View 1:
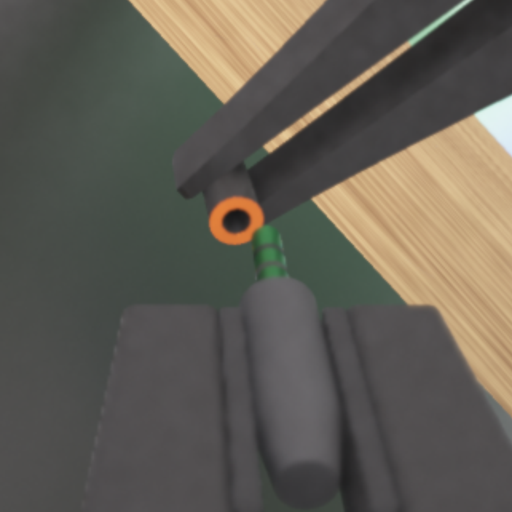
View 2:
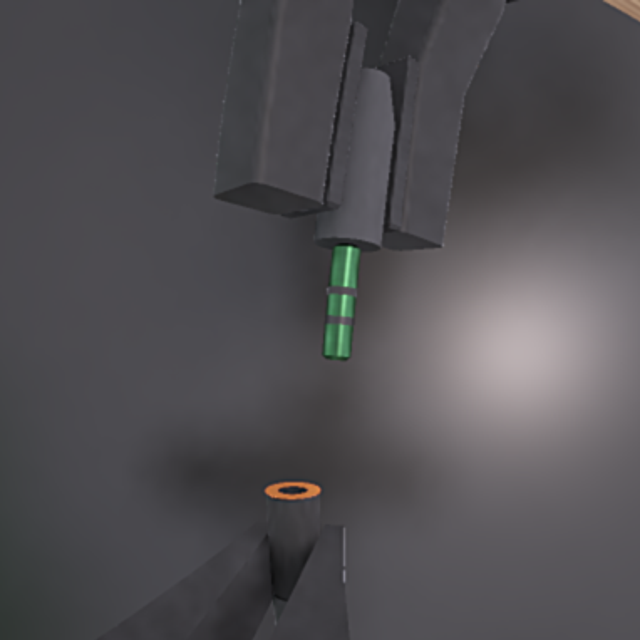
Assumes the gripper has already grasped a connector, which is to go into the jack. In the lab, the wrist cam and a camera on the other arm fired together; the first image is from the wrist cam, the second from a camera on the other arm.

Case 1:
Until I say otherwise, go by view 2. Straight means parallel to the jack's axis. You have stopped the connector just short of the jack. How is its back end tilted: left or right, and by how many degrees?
Right, 4°
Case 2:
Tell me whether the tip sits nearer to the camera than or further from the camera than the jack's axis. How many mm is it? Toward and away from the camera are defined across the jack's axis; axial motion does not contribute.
Nearer, 7 mm
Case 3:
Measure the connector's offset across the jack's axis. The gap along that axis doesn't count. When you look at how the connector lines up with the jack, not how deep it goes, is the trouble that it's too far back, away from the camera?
No
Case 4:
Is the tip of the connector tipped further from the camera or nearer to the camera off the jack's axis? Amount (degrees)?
Nearer, 3°
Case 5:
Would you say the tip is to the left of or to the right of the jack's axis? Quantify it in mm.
Right, 6 mm
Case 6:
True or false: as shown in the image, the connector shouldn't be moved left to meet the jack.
False
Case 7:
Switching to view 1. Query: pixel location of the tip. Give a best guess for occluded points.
(265, 236)
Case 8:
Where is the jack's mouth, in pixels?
(236, 221)
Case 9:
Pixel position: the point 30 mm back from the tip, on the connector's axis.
(296, 420)
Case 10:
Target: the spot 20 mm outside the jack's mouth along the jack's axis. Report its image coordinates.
(261, 308)
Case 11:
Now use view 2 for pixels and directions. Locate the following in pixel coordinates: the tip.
(336, 360)
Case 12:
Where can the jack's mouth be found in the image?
(292, 490)
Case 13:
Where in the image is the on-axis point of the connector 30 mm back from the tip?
(362, 125)
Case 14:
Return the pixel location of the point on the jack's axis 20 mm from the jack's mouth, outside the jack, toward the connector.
(291, 343)
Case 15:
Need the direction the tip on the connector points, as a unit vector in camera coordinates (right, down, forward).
[-0.09, 0.99, 0.06]
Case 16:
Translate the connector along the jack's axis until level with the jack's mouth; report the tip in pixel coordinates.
(335, 507)
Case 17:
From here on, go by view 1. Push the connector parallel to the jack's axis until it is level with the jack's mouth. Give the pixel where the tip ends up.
(241, 163)
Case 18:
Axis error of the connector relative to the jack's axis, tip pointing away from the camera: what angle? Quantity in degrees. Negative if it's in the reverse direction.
1
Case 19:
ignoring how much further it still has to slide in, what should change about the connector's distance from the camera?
make it farther
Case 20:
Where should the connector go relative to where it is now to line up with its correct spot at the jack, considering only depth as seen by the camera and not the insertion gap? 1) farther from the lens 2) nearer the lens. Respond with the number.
1
